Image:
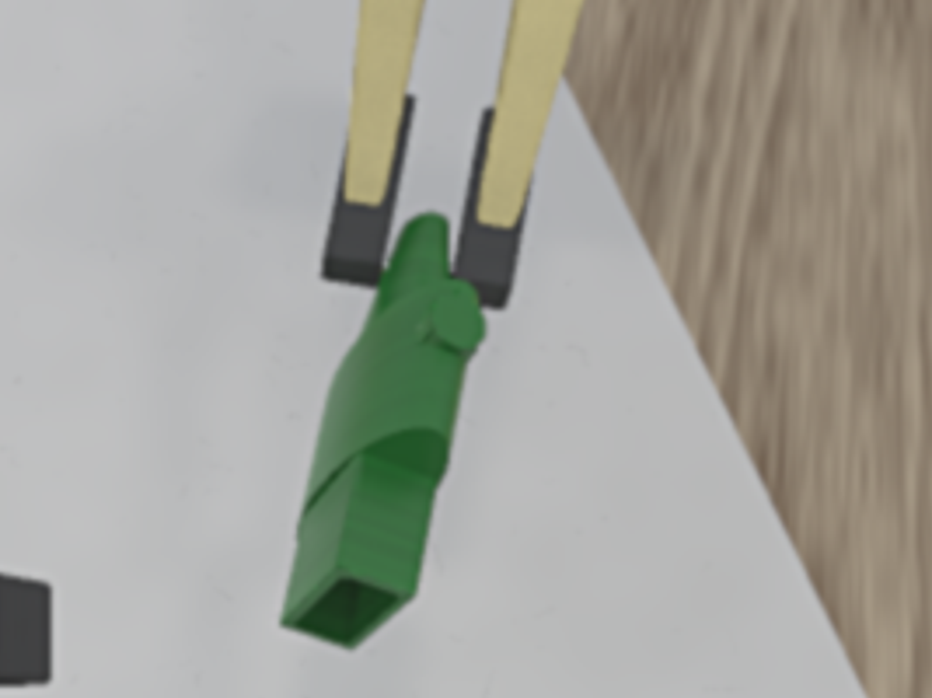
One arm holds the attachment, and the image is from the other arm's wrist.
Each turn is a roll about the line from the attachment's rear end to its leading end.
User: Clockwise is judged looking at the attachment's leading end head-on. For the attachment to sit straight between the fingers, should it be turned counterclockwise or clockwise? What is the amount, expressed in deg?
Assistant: 18° counterclockwise

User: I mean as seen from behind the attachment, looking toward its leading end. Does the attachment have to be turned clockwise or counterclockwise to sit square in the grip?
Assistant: Clockwise

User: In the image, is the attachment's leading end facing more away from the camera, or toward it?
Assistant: Toward

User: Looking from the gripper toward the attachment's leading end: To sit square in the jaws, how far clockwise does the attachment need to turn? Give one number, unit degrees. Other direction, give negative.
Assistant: 18
